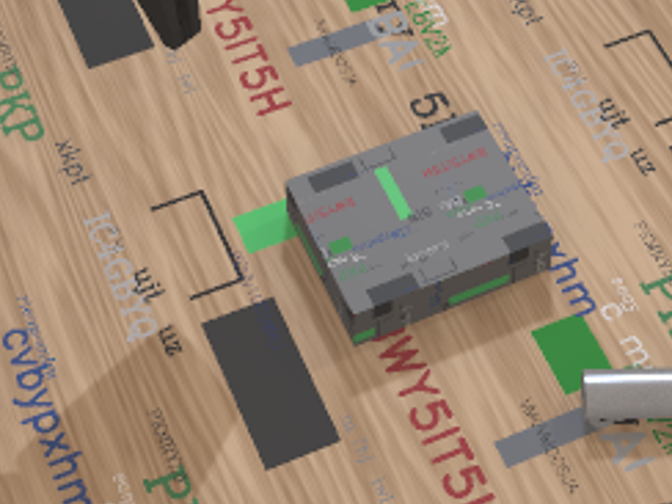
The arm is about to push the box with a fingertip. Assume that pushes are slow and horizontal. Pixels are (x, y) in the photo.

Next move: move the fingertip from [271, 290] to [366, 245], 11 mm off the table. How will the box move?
It slides along with almost no turn.
